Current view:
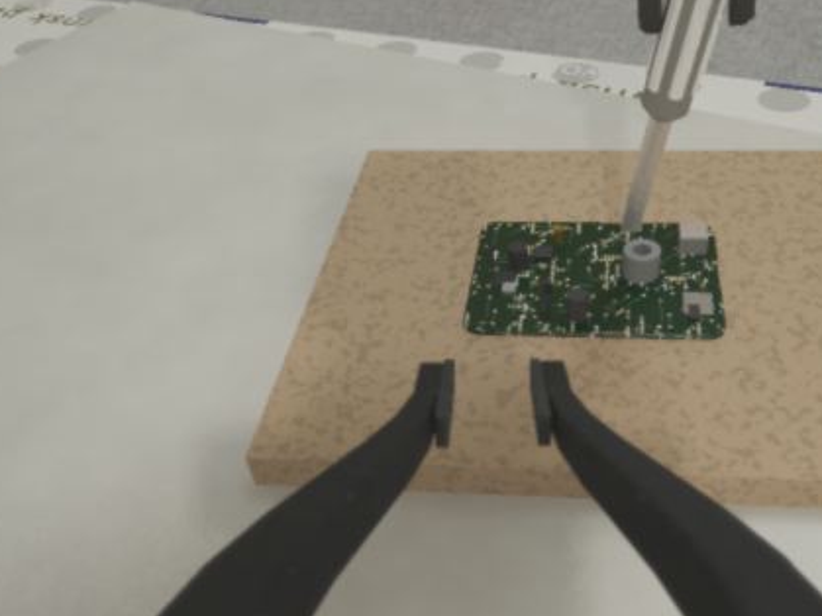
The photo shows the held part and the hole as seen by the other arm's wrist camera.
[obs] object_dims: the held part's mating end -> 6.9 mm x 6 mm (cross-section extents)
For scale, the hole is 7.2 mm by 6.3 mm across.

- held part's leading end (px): [629, 226]
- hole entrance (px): [642, 249]
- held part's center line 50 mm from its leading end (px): [669, 90]
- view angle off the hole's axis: 55 deg
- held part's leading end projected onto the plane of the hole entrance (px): [628, 250]
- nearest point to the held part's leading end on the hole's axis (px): [643, 225]
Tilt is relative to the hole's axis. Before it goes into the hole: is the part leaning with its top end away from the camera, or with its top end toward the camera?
toward
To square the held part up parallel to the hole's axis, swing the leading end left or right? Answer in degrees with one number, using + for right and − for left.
10
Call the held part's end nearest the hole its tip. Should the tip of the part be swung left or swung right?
It should be swung right.
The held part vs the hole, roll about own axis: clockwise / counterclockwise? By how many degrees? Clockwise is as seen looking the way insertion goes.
Hard to tell from this view: probably between 19 deg clockwise and 19 deg counterclockwise. A closer look or another angle would help.
